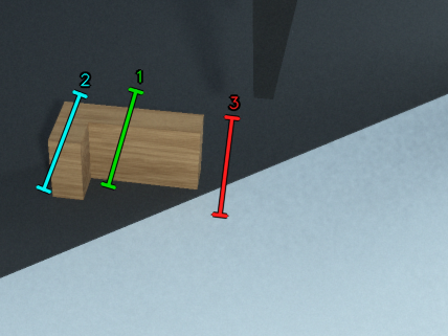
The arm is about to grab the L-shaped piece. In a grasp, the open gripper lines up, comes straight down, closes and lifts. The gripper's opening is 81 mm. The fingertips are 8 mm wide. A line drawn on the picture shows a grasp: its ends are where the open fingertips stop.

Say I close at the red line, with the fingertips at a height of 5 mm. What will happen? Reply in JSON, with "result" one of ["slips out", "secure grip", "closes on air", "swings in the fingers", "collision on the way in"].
{"result": "closes on air"}
